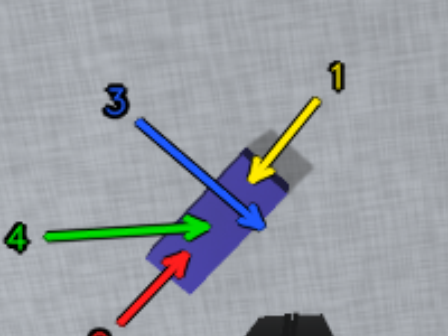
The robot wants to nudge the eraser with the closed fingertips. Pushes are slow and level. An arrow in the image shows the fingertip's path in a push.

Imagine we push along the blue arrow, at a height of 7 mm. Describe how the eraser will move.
It slides, and turns clockwise by about 50° (seen from above).
